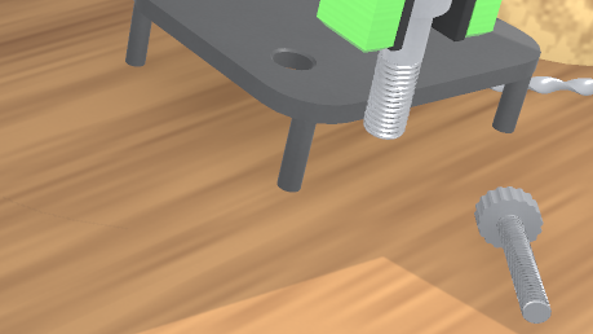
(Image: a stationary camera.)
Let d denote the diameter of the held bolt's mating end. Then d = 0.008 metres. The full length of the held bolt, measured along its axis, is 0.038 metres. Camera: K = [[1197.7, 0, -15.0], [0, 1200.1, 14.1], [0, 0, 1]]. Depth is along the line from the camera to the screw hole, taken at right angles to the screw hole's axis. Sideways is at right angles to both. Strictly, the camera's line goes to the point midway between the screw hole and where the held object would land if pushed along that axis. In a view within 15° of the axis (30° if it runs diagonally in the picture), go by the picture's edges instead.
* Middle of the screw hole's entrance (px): (293, 59)
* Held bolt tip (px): (383, 126)
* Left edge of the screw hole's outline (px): (273, 54)
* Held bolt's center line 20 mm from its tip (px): (402, 45)
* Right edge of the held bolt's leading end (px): (403, 131)
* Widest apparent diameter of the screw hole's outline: 42 px
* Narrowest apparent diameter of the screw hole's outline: 18 px
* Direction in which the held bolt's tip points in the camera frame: [0.02, 0.80, 0.60]

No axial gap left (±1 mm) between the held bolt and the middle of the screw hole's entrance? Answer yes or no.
Yes
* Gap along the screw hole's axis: 0.9 mm
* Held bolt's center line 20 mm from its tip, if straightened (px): (408, 35)
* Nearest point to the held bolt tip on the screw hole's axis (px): (294, 55)
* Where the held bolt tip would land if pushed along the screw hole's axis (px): (382, 130)

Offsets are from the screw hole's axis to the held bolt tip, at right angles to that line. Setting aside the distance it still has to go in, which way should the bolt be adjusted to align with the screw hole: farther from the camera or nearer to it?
Farther

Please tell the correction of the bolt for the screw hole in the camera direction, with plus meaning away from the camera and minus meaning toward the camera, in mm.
+21.9 mm

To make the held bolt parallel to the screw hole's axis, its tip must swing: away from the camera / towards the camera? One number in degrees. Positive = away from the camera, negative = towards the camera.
-11.8

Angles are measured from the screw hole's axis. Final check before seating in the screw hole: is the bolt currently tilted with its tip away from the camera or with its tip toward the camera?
It is tilted with its tip 11.8° away from the camera.
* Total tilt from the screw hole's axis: 11.9°
